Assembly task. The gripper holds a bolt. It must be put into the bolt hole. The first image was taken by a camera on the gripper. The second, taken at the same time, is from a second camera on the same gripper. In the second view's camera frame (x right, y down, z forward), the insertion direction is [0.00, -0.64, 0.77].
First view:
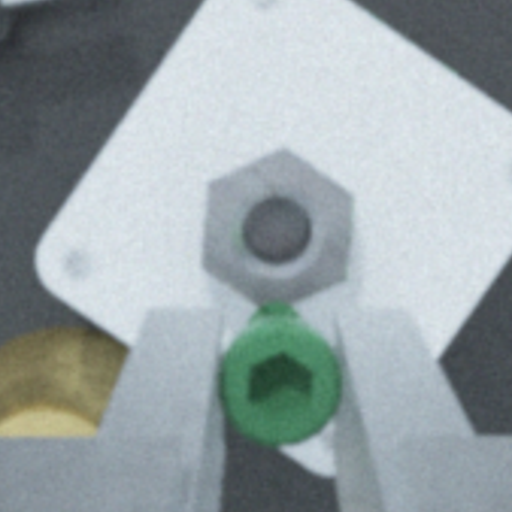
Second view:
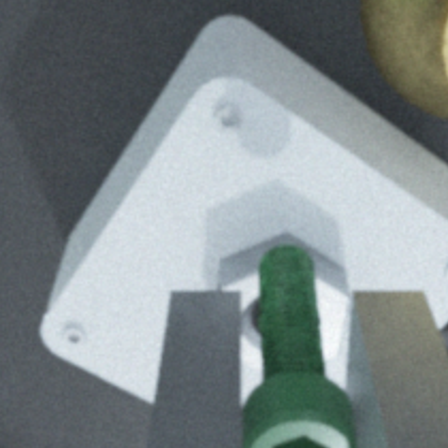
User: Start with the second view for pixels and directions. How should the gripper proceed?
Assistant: Shift the bolt 1.3 mm left and 12.6 mm away from the camera. Then guide it straight in.
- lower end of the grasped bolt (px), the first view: (276, 331)
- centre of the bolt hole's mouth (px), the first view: (277, 231)
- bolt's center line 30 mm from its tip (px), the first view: (279, 372)
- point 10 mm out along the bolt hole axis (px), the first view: (278, 236)
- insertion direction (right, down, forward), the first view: [0.00, -0.05, 1.00]
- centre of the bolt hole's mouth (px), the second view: (281, 323)
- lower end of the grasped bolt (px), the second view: (286, 267)
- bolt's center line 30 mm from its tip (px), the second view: (296, 407)
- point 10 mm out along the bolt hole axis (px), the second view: (283, 363)
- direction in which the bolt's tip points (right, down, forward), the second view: [0.00, -0.64, 0.77]
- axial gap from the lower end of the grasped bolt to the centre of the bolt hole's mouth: 4.3 mm
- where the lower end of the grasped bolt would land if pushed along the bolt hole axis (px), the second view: (284, 251)
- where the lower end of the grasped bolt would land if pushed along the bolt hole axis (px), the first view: (275, 327)
